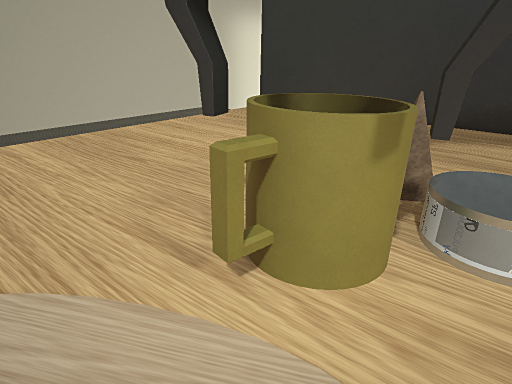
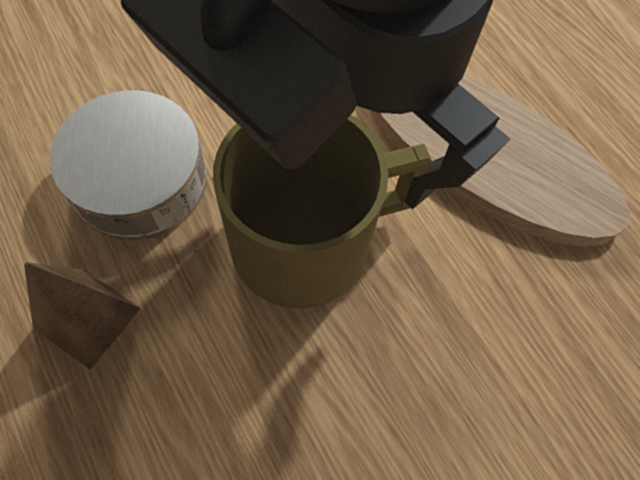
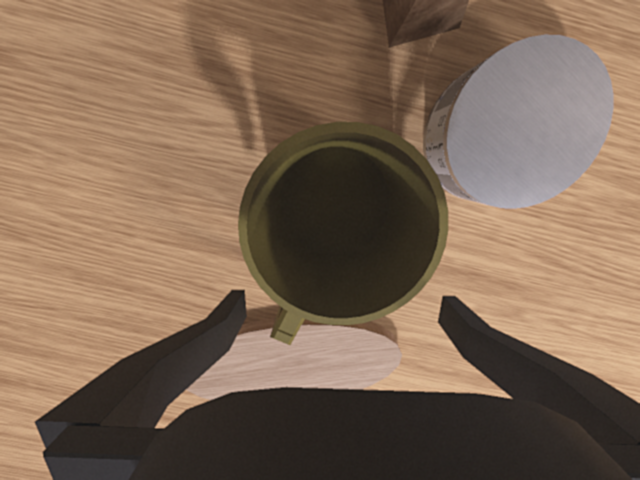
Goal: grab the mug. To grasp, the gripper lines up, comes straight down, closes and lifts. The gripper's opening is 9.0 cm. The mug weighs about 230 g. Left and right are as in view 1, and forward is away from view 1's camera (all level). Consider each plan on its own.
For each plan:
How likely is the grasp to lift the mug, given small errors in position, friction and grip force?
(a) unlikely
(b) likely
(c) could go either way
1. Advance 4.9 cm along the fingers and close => b
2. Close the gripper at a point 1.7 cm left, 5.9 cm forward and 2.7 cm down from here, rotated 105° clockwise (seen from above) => a
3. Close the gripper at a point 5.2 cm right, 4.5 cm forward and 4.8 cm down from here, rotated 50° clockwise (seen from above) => a
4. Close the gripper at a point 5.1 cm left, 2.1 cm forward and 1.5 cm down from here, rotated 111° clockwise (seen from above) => a
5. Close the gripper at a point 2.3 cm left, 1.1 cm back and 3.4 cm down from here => b
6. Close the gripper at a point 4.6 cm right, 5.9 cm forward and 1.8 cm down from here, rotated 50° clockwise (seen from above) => a
